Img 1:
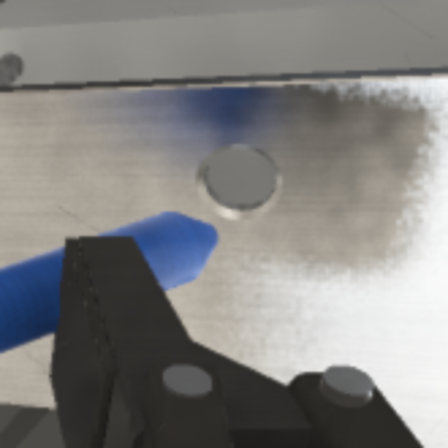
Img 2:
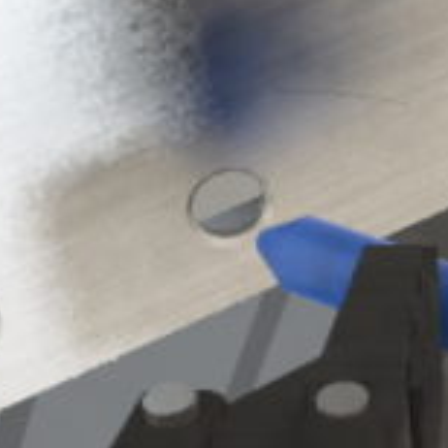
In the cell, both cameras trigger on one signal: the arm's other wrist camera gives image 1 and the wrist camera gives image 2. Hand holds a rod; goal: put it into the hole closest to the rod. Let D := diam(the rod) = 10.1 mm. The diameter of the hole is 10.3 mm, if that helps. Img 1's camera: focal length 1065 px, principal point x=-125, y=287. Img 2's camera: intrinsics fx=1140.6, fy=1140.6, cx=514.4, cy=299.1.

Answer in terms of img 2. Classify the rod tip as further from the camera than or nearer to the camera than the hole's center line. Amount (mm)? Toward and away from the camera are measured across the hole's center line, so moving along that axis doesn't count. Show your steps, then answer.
Img 2: leading end at x=264, y=241, hole at x=231, y=208
Img 1: leading end at x=209, y=235, hole at x=238, y=182
Let g be the gap along the axis, d the offset away from img 2's camera, and s the offset to the right in img 2
s ≈ 1.8 mm
In img 2 it looks 5.7 mm out along the axis: 0.5 g + 0.87 d - 0.01 s = 5.7
In img 1 it looks 8.1 mm out along the axis: 0.45 g - 0.8 d + 0.4 s = 8.1
Solving: g = 13.9 mm, d = -1.4 mm
Final answer: 1.4 mm nearer

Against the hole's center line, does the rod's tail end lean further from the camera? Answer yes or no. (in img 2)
yes

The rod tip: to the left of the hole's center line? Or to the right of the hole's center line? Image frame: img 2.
right
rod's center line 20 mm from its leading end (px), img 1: x=98, y=275
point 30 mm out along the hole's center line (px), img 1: x=196, y=283
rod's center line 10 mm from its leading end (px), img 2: x=325, y=262
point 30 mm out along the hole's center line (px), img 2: x=293, y=320
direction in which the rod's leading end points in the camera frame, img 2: [-0.86, -0.29, 0.42]
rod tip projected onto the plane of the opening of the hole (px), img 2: x=238, y=194
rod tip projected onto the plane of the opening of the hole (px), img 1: x=227, y=192

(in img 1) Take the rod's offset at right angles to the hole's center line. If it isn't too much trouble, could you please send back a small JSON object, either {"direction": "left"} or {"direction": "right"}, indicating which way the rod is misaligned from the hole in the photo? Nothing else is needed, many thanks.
{"direction": "left"}

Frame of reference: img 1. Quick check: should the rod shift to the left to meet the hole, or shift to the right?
It should shift to the right.
